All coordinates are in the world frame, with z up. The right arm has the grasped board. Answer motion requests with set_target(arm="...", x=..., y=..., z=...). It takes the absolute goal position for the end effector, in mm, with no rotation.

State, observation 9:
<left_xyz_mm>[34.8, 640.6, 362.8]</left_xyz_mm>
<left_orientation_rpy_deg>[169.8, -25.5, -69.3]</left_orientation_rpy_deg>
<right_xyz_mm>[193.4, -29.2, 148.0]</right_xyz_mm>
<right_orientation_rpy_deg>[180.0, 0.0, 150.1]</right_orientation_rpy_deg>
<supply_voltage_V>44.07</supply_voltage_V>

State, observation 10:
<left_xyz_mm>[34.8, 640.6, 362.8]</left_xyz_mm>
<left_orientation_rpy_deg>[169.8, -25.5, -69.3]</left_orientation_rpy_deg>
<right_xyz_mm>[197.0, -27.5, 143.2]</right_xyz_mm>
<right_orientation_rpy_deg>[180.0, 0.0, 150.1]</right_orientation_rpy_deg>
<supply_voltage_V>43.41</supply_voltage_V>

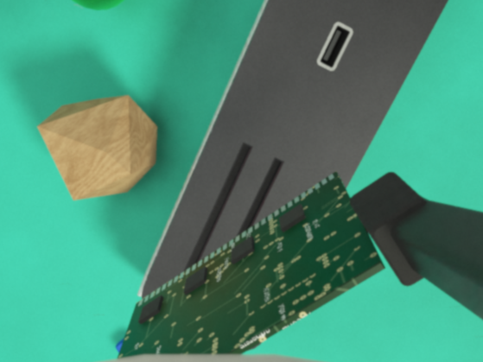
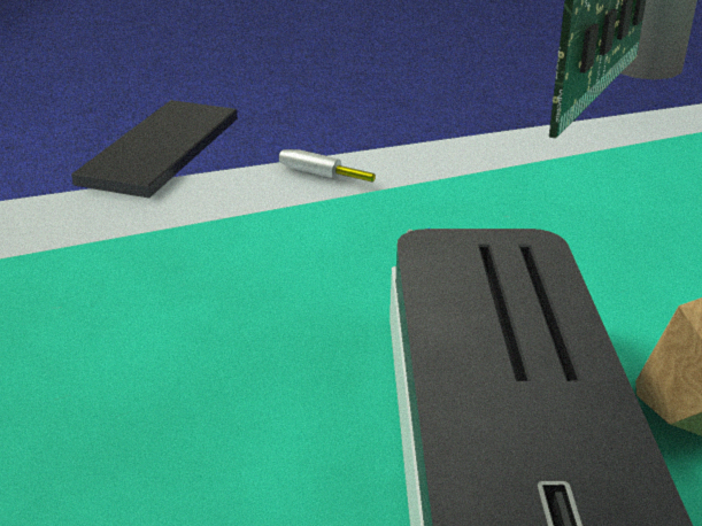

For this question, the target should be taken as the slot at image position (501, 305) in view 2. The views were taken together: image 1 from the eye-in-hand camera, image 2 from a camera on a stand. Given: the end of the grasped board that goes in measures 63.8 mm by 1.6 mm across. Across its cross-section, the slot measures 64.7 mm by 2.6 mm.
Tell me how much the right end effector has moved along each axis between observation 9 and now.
[3.6, 1.7, -4.8]

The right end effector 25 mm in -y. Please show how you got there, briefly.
Now at [197.0, -27.5, 143.2]
Move by [0.0, -25.0, 0.0]
x: 197.0 + 0.0 = 197.0
y: -27.5 - 25.0 = -52.5
z: 143.2 + 0.0 = 143.2
Answer: set_target(arm="right", x=197.0, y=-52.5, z=143.2)
